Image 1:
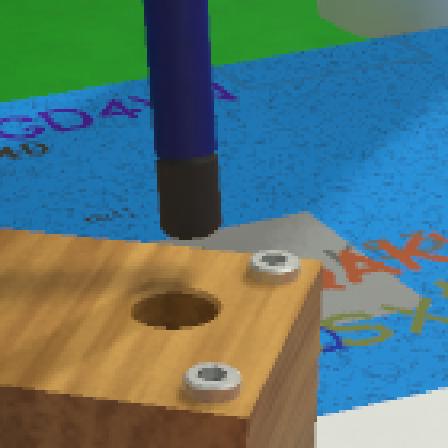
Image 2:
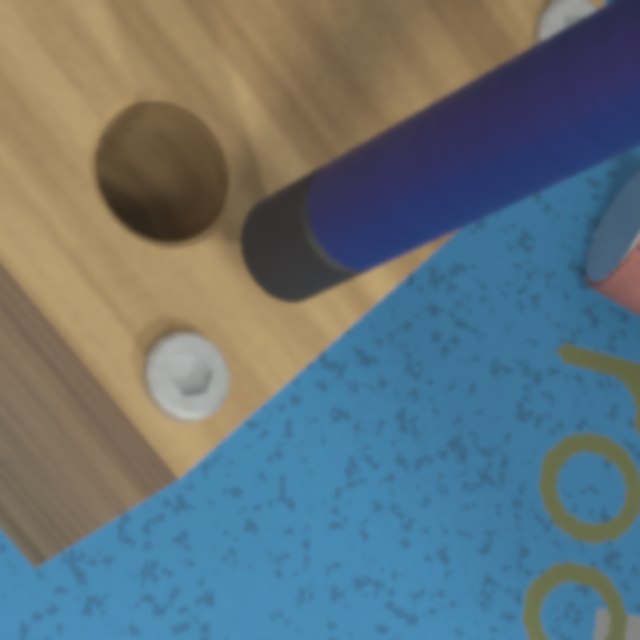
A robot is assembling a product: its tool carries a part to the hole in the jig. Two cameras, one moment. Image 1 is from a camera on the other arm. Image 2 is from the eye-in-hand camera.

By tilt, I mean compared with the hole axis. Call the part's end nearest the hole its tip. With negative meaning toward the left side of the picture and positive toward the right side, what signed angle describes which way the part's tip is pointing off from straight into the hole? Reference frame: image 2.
-9°

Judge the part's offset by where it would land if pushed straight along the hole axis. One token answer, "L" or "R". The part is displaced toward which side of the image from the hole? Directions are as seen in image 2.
R

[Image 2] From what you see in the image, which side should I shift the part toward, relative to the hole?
The left

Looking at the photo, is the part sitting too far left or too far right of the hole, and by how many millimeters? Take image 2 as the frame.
Too far right, 7.4 mm

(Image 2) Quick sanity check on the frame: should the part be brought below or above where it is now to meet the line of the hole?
Above

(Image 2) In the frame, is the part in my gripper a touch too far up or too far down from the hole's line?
down
